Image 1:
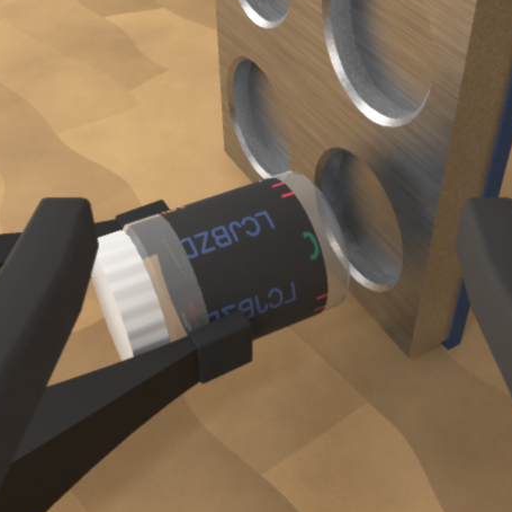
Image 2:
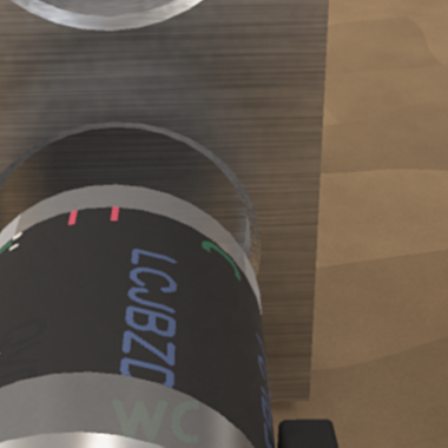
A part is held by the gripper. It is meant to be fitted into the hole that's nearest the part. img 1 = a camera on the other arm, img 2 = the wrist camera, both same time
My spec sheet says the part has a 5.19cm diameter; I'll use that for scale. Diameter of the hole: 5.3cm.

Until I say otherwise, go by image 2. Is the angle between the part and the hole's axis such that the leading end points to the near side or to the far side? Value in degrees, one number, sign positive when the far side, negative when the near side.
-0.3
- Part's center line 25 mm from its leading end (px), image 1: (253, 260)
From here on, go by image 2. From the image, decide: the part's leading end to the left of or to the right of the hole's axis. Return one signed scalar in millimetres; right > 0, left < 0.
0.3
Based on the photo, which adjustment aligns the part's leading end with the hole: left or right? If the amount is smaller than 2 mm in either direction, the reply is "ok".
ok
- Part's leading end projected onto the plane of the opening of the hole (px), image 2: (120, 251)
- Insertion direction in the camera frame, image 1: [0.86, -0.34, 0.37]
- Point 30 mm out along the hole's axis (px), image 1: (286, 249)
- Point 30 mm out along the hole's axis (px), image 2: (115, 344)
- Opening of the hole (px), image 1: (355, 220)
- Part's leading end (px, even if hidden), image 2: (118, 304)
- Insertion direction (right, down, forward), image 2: [-0.03, -0.39, 0.92]
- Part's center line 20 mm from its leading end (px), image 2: (110, 374)
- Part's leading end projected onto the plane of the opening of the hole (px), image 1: (355, 221)
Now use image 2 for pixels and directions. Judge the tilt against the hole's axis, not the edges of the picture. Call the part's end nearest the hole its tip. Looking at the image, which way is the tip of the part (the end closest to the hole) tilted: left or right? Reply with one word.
right
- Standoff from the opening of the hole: 18.1 mm
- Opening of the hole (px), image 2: (118, 251)
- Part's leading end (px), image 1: (314, 237)
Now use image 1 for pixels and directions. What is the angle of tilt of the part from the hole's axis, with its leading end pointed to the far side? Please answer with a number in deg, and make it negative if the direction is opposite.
-1.9
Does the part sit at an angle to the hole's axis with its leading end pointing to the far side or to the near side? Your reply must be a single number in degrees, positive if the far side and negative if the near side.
-1.9
